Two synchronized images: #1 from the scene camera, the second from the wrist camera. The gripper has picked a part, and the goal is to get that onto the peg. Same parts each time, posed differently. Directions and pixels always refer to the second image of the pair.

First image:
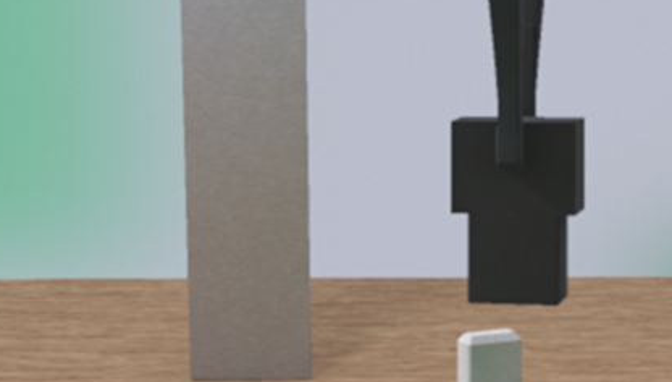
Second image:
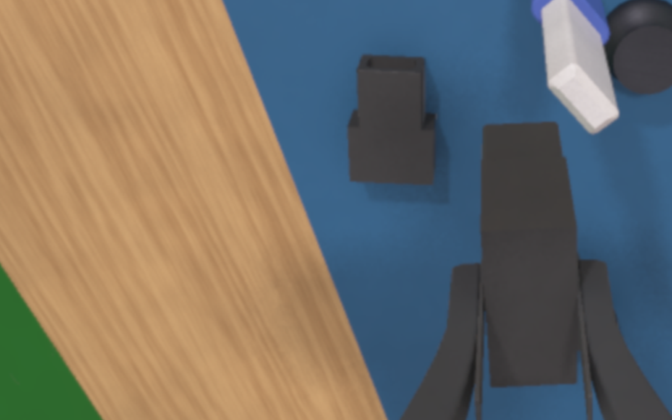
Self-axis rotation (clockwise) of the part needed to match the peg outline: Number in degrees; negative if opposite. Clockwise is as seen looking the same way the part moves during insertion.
-38
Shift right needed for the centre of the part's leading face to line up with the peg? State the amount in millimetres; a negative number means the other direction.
14.5
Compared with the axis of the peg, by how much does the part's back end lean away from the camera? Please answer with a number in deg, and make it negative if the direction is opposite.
0

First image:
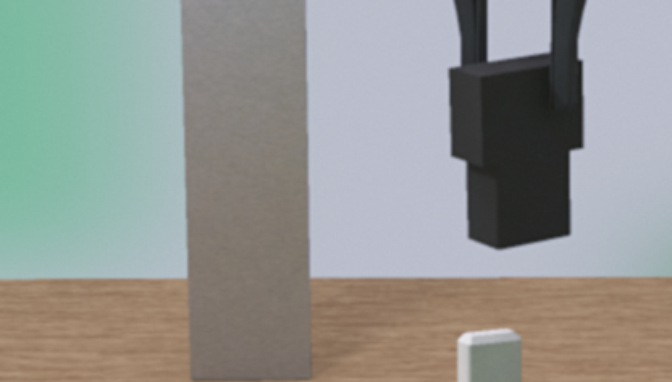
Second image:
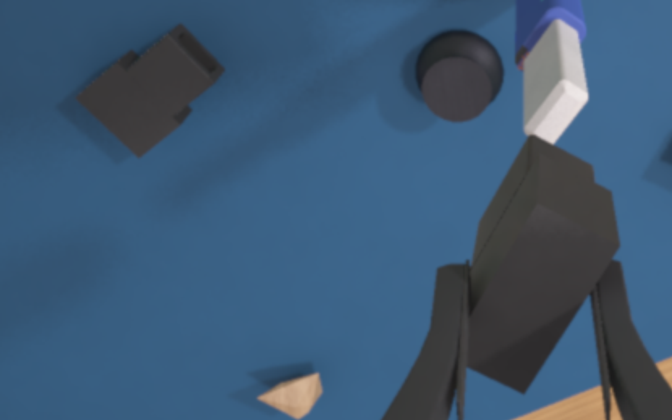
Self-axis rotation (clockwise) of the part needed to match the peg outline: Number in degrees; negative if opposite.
6
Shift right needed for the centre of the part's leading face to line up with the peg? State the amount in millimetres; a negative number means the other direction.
5.5
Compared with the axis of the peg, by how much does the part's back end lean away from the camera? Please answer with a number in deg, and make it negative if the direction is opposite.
-6
